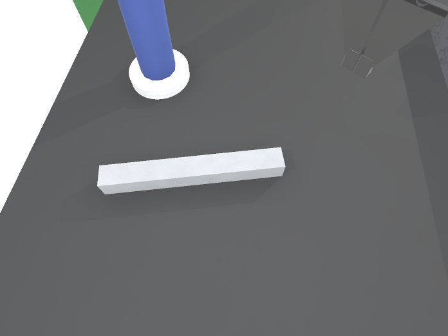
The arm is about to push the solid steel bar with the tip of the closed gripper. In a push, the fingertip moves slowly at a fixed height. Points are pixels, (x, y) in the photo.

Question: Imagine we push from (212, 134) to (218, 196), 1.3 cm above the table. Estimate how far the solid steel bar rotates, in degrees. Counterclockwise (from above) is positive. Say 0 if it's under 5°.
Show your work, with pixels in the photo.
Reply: In the photo, it goes mostly down.
The center of mass is at (192, 170).
The push's line passes right of the center of mass.
Pushing down, right of the center of mass, turns it clockwise.
Answer: -29
